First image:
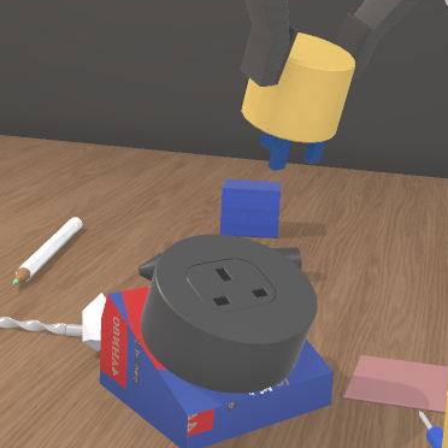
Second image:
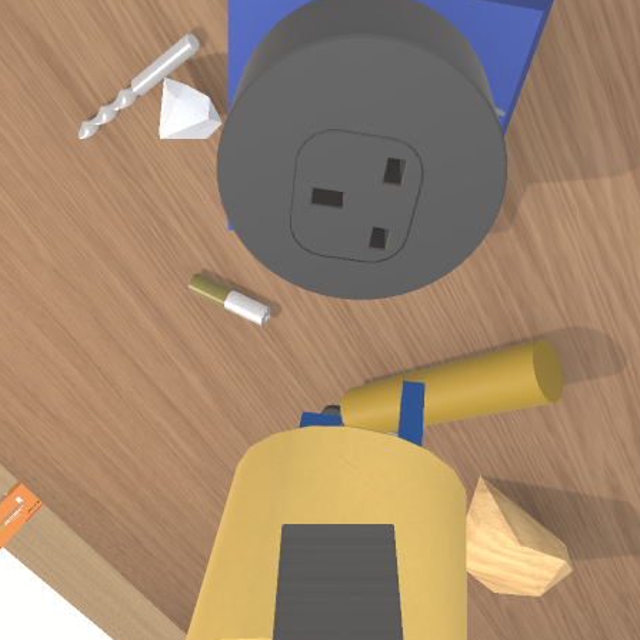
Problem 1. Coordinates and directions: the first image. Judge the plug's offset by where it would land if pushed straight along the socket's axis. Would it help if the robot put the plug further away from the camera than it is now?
Yes

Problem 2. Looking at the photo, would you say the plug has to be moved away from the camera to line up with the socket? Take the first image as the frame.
Yes

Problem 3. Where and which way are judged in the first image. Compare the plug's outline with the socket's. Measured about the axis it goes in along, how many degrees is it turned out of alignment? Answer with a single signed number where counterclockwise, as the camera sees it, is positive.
+8 degrees

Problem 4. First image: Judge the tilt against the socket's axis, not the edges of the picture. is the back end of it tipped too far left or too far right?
left

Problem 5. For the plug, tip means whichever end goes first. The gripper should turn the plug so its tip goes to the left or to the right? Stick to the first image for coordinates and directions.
So the tip goes to the left.

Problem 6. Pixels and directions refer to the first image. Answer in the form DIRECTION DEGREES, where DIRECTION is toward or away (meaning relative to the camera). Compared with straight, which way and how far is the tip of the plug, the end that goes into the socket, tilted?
toward 4

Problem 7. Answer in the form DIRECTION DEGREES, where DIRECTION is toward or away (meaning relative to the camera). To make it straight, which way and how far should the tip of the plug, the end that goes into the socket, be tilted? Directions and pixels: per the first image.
away 4

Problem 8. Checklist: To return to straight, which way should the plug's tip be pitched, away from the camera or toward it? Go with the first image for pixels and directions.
The tip should be pitched 4° away from the camera.

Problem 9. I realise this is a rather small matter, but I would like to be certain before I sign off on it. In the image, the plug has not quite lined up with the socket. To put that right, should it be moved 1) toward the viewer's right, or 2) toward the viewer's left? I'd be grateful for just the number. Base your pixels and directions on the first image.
2
